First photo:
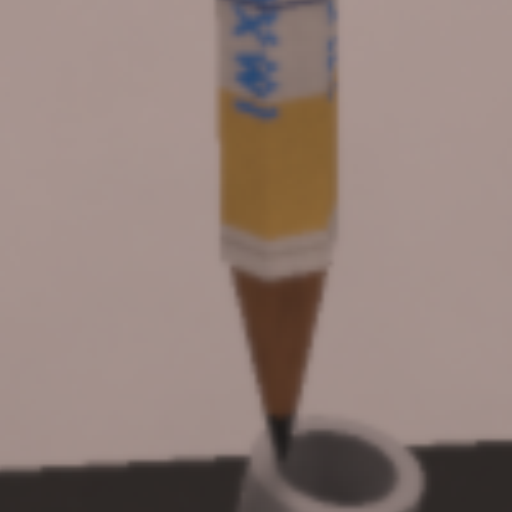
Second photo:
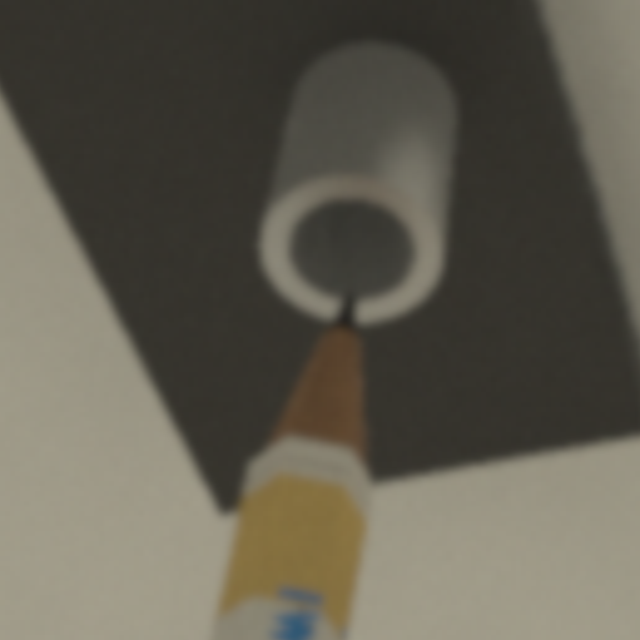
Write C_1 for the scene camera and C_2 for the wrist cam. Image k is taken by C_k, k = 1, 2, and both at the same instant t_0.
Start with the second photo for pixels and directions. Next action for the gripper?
Tilt the held part's tail end 2° to the right and 11° toward the viewer, pivoting on its leading end. Shift the held part 4.8 mm toward the viewer. Then guide it straight in.
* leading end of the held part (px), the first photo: (280, 456)
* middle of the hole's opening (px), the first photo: (336, 468)
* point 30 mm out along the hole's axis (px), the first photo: (408, 157)
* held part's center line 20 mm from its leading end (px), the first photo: (279, 243)
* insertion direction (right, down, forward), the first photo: [-0.13, 0.68, 0.72]
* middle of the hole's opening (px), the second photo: (351, 250)
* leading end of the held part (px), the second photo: (350, 298)
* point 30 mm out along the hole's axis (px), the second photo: (314, 488)
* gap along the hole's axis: 0.2 mm
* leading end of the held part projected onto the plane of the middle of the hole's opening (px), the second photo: (350, 297)
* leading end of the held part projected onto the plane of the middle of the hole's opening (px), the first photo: (280, 459)
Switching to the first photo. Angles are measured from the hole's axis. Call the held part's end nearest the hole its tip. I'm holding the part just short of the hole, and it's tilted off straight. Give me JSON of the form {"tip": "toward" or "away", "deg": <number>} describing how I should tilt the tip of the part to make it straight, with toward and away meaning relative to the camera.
{"tip": "away", "deg": 2}
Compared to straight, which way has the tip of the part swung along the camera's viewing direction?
Toward the camera
